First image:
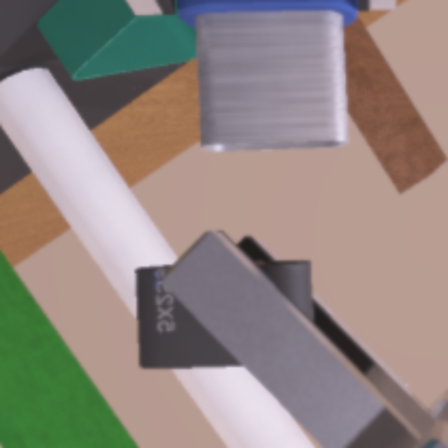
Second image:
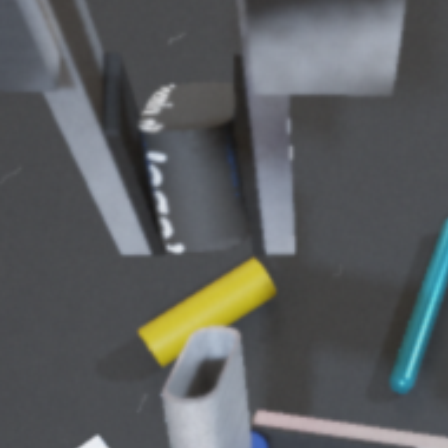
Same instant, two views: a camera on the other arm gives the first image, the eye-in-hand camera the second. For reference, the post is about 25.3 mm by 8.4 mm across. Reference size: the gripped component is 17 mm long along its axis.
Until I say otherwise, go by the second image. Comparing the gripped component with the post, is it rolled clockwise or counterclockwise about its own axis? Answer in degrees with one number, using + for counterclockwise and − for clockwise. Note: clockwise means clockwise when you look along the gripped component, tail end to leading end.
9
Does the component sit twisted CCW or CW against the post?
It sits twisted 9° CCW.
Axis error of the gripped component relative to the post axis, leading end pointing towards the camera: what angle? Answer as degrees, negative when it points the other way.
1
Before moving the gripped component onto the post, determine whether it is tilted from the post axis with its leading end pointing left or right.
right
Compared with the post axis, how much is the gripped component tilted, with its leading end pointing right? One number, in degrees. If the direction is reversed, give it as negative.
3
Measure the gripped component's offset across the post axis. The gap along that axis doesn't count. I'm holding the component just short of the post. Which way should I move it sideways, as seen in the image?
Left.
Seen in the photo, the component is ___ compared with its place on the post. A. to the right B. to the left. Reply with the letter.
A
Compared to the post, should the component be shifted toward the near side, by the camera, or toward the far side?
Toward the near side, 8.7 mm.
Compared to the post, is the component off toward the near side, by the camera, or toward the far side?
Toward the far side, 8.7 mm.
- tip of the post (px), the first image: [275, 146]
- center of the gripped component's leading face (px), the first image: [223, 263]
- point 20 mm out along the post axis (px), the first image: [281, 260]
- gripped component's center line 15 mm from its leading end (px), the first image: [227, 351]
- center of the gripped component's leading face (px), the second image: [210, 218]
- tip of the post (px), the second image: [203, 362]
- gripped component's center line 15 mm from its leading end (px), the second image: [193, 115]
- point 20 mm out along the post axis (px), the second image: [186, 241]
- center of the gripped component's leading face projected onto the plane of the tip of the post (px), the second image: [224, 335]
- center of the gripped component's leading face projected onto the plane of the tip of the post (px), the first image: [218, 146]
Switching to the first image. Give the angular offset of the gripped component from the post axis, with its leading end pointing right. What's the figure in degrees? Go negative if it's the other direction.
0
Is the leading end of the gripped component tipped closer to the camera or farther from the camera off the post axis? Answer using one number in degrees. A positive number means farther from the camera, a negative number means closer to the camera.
-3
